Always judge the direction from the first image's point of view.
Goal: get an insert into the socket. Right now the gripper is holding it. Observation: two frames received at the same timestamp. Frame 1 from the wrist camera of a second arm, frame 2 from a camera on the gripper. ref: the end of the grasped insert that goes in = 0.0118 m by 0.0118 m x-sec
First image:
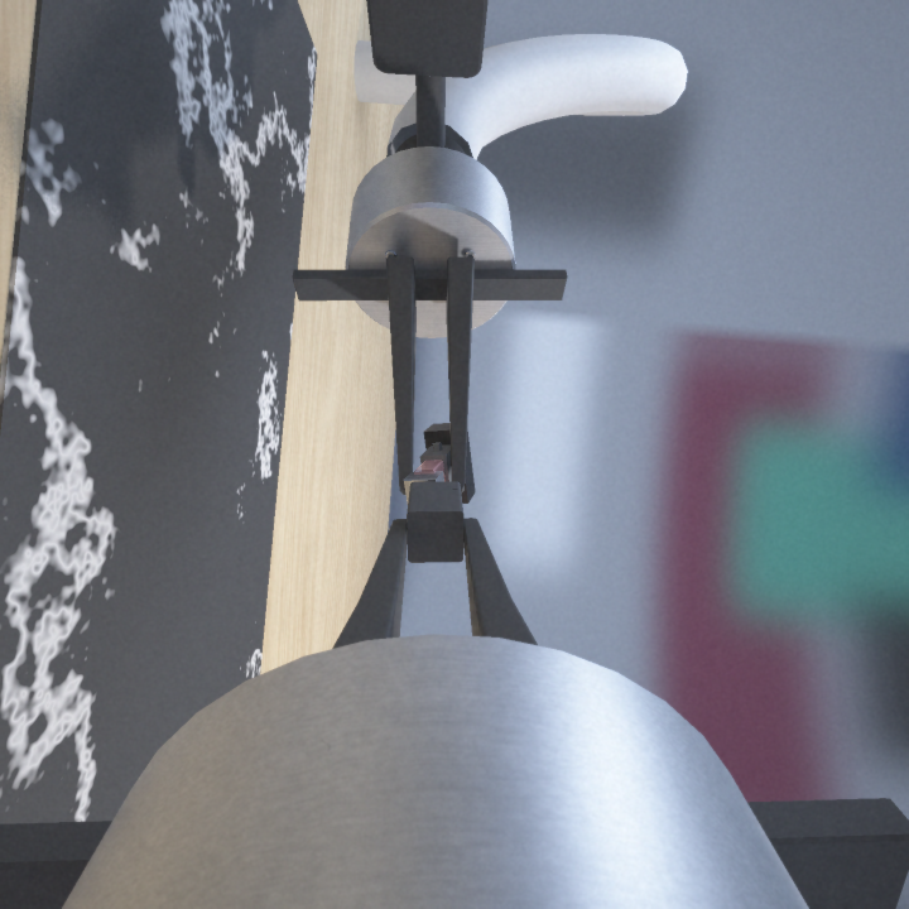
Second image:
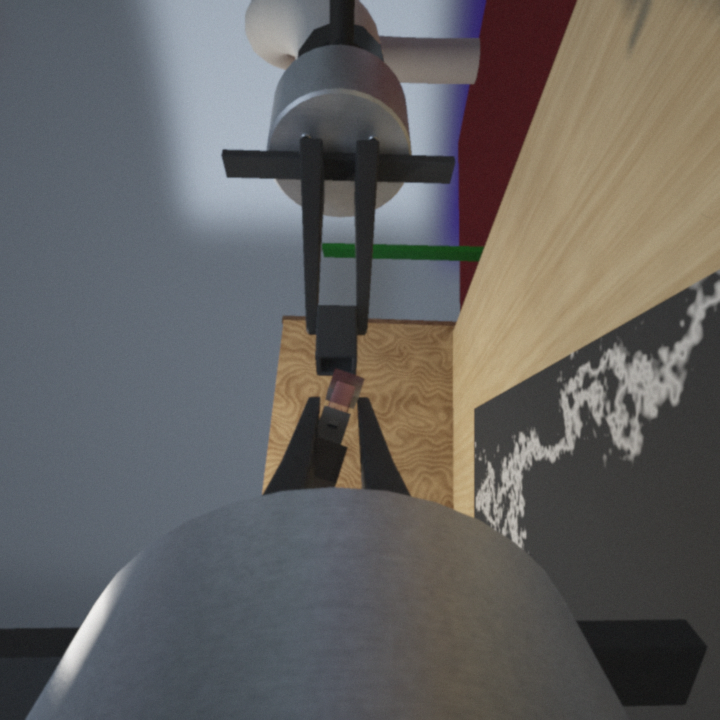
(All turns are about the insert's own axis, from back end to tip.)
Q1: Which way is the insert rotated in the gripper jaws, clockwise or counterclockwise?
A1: Counterclockwise
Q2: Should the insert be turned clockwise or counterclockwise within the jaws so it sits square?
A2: Clockwise
